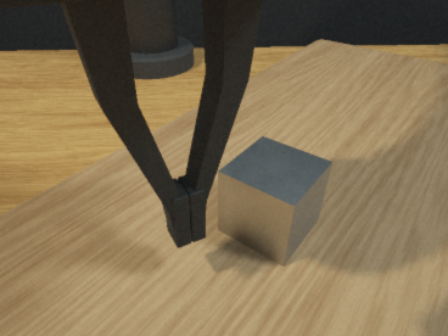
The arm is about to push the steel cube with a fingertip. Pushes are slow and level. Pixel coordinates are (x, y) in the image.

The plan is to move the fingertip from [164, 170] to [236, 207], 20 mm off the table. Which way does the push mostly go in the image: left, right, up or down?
right

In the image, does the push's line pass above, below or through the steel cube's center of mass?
Below it

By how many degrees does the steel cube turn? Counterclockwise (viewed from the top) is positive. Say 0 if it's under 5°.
21
